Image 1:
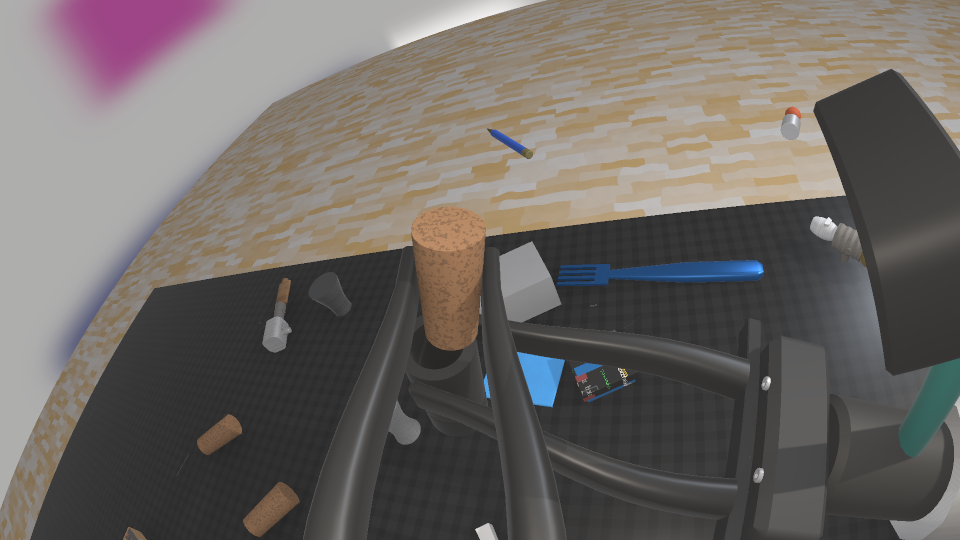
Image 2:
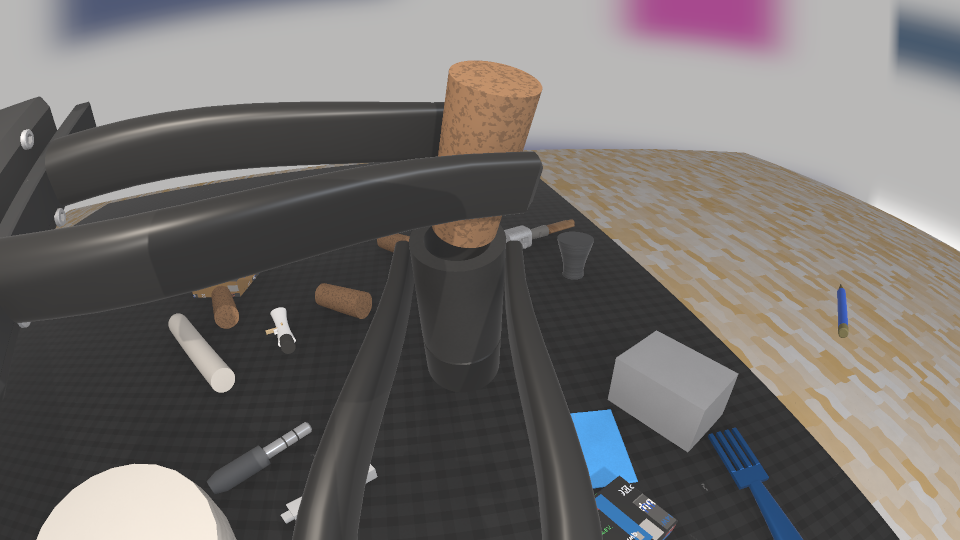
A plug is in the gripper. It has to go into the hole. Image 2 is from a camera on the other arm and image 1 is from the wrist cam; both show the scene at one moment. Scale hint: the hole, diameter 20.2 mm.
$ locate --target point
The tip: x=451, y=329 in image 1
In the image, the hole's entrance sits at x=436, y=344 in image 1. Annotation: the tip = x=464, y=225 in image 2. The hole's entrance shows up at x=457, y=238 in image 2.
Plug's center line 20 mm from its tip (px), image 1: x=449, y=287
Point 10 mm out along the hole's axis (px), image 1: x=431, y=329
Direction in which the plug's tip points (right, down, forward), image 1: [-0.03, 0.74, 0.67]
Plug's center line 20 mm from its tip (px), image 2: x=477, y=163
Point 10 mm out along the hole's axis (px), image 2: x=456, y=210
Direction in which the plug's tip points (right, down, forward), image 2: [-0.18, 0.68, 0.71]
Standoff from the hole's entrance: 10 mm
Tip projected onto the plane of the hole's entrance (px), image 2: x=465, y=252
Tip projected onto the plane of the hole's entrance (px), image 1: x=455, y=343

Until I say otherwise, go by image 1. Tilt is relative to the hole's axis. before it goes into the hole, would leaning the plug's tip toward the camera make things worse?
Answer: yes

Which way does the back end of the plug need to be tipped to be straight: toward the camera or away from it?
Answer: The back end needs to be tipped toward the camera.

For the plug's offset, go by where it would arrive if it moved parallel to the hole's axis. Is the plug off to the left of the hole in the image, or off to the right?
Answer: It's off to the right.

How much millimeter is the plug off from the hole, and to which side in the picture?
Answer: 7 mm to the right

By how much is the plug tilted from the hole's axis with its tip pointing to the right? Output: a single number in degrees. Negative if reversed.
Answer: -8

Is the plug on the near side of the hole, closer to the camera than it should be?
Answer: Yes
